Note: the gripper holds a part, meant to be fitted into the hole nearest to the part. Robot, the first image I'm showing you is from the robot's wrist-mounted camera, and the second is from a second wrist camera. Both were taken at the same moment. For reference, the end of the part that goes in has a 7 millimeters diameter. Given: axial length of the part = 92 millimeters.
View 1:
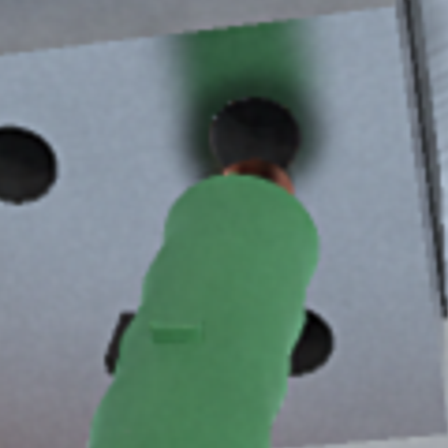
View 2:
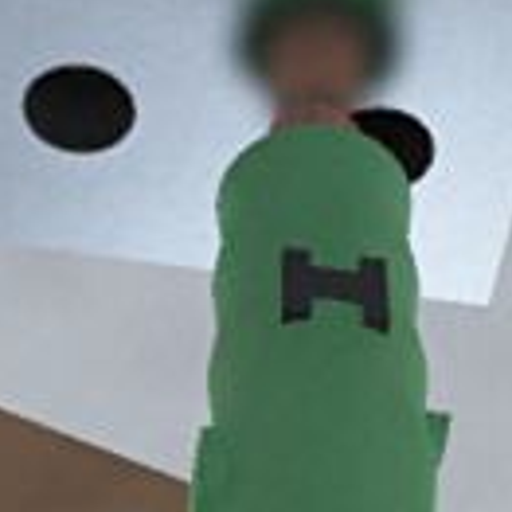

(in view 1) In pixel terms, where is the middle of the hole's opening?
x=255, y=137

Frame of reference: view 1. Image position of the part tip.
x=257, y=190

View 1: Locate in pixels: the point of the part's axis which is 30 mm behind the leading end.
x=199, y=380

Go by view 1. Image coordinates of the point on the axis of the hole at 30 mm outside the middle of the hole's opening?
x=237, y=323

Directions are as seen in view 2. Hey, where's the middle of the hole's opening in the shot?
x=379, y=150

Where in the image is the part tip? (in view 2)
x=312, y=139

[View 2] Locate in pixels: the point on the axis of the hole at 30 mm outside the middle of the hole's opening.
x=383, y=441

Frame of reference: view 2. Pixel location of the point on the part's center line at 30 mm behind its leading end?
x=318, y=393

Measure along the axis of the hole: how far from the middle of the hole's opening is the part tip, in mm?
1 mm

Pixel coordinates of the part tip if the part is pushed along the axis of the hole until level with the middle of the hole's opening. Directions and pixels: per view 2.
x=312, y=135

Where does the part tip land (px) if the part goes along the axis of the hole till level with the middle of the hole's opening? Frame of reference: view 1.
x=257, y=187

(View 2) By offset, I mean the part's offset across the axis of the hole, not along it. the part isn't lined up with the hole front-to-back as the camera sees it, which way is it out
forward, toward the camera

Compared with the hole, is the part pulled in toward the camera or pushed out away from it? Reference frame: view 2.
Pulled in

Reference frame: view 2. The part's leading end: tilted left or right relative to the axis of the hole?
Left

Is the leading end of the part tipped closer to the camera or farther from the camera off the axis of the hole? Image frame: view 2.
Farther

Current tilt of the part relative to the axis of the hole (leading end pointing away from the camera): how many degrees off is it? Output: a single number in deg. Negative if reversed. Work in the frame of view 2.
+6

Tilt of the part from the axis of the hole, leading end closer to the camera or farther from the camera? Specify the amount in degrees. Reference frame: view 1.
Closer, 1°
